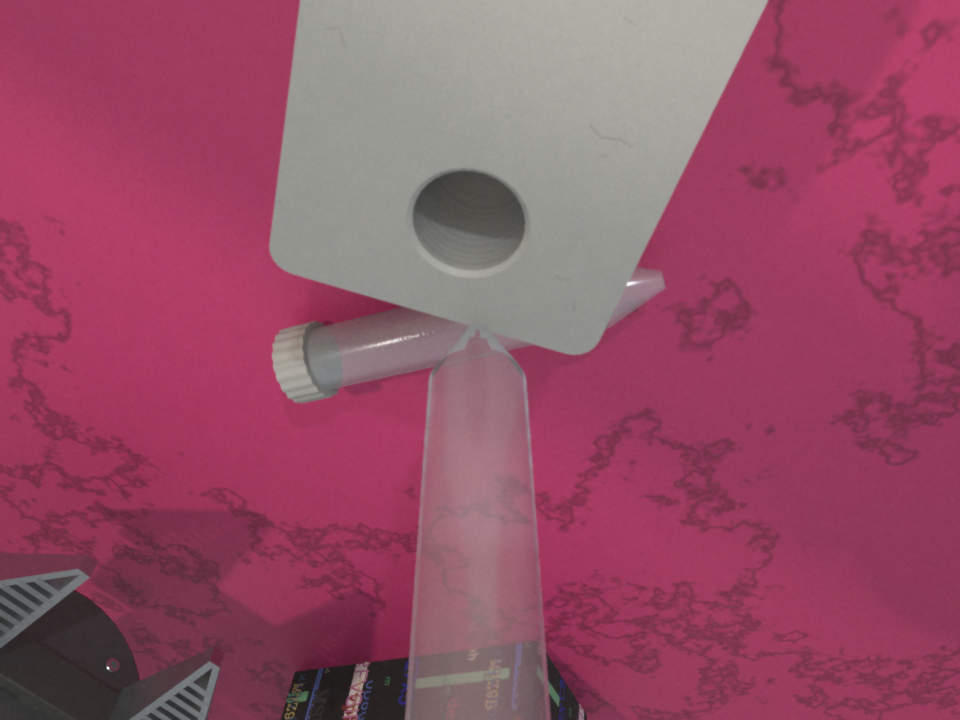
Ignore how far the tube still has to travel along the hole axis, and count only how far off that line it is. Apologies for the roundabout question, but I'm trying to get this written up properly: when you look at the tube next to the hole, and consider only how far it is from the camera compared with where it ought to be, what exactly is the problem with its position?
It's too far from the camera
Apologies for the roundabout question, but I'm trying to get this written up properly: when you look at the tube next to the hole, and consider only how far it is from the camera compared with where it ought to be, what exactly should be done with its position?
Move it closer to the camera
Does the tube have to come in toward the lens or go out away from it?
in
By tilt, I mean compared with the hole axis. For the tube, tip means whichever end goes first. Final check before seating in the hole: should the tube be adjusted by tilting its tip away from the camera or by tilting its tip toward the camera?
It should be adjusted by tilting its tip 2° toward the camera.
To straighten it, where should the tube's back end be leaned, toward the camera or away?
It should be leaned away from the camera.
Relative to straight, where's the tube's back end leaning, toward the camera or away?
It's leaning toward the camera.
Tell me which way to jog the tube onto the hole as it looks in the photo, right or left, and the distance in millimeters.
Left, 5 millimeters
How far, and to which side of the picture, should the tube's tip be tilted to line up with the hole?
6° to the right
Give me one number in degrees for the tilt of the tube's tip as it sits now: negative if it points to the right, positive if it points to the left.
+6°
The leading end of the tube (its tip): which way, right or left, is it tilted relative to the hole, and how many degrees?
Left, 6°
